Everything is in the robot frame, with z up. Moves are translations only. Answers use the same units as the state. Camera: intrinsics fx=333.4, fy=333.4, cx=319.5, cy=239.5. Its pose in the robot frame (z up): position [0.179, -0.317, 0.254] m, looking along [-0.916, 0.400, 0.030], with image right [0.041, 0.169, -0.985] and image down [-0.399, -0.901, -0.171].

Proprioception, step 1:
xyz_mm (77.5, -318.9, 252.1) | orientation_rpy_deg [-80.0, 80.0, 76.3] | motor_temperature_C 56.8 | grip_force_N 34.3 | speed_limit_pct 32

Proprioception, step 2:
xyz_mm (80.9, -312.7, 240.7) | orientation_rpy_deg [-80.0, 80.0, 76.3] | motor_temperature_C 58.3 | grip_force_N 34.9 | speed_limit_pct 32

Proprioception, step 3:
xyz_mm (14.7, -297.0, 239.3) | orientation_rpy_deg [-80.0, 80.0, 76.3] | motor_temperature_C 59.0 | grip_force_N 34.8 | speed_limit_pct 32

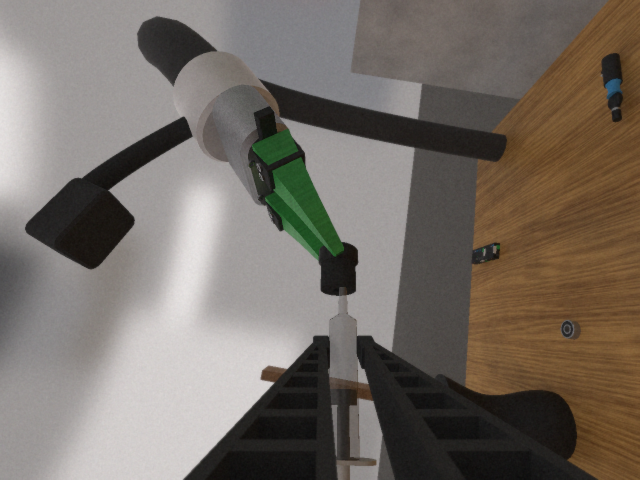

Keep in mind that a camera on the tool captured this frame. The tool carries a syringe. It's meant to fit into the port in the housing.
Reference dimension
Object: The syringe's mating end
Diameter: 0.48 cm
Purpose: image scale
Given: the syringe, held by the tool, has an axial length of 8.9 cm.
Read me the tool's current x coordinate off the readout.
14.7 mm

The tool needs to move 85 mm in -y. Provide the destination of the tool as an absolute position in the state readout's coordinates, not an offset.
(14.7, -382.0, 239.3)

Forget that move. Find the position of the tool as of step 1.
(77.5, -318.9, 252.1)
